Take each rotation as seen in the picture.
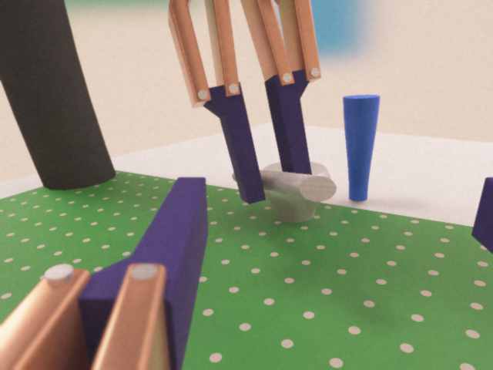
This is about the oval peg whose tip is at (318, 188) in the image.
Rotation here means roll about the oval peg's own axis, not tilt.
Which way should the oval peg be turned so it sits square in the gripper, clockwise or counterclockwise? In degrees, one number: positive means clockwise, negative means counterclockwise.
-16
